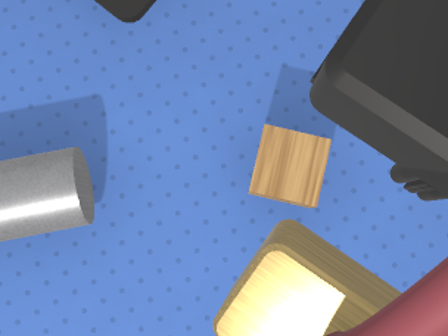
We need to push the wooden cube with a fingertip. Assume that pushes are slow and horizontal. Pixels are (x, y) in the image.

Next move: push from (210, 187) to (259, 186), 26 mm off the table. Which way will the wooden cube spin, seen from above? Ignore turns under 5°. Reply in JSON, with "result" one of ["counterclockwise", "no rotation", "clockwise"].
{"result": "counterclockwise"}
